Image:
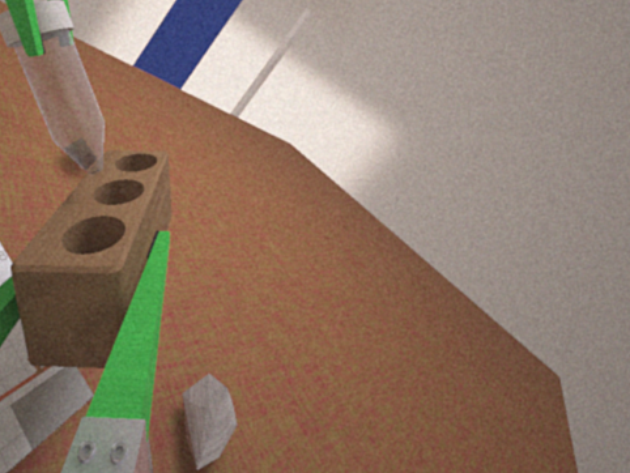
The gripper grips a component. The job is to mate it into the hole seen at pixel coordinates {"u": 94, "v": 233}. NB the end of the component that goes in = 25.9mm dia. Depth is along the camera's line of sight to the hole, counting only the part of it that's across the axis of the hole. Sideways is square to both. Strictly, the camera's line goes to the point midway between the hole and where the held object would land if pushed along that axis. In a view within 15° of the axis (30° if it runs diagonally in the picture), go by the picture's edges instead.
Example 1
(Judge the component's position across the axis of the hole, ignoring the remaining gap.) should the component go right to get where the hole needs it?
no
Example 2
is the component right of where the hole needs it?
yes
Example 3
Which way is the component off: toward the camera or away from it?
Away from the camera, 34 mm.
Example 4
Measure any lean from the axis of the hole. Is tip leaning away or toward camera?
toward
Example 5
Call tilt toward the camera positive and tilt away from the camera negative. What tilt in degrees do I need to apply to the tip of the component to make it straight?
-10°
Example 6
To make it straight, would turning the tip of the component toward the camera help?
No
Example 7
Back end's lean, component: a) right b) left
b
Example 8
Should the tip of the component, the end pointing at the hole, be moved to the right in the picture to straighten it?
No
